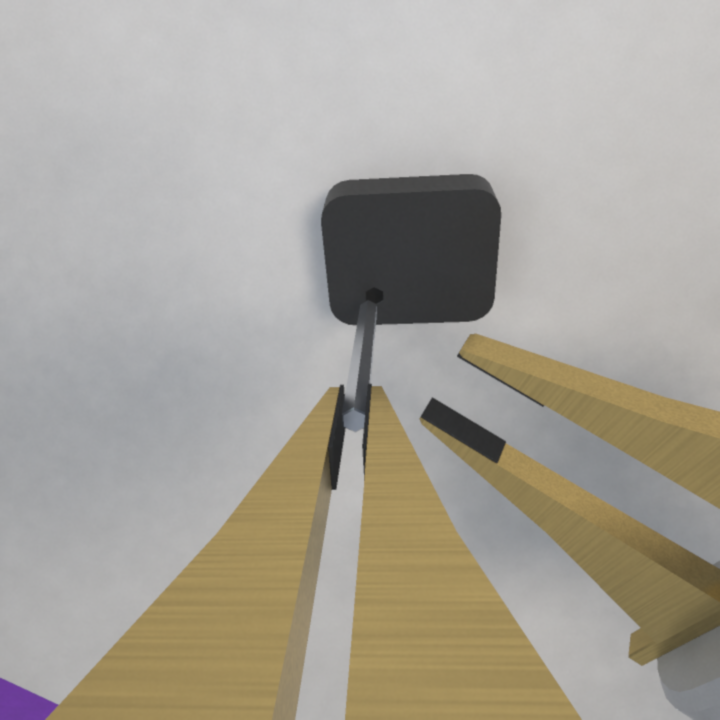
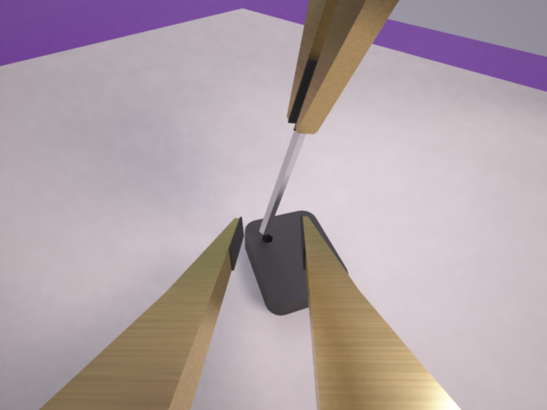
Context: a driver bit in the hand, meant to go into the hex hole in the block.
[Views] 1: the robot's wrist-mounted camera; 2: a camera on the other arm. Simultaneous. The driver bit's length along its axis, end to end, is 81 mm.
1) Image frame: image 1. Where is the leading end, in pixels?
(368, 308)
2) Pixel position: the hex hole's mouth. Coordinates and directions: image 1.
(374, 296)
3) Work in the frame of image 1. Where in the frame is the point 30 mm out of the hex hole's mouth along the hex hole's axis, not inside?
(372, 342)
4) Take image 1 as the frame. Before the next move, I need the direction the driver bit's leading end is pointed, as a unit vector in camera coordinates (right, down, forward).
[0.05, -0.40, 0.92]
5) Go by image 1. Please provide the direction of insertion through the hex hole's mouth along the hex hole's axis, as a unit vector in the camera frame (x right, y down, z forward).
[0.04, -0.57, 0.82]
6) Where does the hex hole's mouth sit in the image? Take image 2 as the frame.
(267, 238)
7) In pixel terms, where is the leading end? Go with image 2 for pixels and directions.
(263, 231)
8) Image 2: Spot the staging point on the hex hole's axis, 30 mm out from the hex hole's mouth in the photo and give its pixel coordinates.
(270, 204)
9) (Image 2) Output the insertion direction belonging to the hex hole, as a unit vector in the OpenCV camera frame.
[-0.08, 0.70, 0.71]
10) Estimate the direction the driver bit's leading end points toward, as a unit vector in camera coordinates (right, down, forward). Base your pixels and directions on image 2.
[-0.26, 0.72, 0.64]
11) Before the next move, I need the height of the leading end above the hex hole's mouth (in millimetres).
5.2 mm
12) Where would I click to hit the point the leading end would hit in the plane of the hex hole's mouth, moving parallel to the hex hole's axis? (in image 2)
(263, 236)
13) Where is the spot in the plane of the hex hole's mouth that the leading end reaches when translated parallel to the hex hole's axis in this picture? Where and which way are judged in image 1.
(369, 301)
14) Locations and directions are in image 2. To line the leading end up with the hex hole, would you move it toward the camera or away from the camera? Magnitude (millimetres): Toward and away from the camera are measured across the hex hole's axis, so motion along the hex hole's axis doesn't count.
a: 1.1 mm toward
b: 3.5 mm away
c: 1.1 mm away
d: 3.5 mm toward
a
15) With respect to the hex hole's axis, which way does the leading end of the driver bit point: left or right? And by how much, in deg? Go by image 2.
left, 11 degrees
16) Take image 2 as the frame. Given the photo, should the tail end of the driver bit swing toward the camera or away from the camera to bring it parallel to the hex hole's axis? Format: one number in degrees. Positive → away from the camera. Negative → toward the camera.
-5
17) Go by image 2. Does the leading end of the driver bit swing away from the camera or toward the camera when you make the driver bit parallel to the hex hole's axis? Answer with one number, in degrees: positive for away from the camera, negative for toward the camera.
5
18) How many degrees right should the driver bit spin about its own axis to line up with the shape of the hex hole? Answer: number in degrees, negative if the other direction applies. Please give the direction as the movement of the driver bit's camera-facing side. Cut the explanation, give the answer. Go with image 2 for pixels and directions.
0
